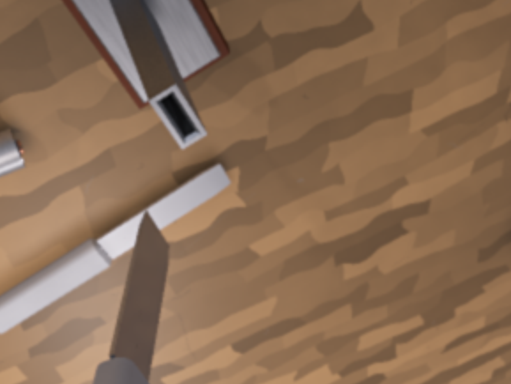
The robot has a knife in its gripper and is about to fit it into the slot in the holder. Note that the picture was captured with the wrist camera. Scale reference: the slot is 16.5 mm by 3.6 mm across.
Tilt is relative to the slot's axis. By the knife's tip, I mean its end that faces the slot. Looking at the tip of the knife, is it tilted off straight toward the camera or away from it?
Away

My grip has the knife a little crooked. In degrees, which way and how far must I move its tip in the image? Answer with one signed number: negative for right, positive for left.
16°

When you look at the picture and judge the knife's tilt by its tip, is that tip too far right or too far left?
The tip is too far right.

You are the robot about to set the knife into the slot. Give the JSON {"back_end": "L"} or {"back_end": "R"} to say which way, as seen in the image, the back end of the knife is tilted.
{"back_end": "L"}

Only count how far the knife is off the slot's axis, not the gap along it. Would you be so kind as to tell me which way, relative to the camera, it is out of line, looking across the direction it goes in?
Away from the camera

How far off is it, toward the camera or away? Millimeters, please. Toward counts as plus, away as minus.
-9.6 mm

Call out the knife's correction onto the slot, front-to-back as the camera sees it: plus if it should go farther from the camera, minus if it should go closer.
-9.6 mm

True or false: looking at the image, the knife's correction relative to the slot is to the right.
True

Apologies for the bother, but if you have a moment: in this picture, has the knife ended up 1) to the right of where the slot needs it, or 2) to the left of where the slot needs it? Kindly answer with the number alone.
2

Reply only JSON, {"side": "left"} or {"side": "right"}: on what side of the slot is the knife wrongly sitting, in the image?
{"side": "left"}
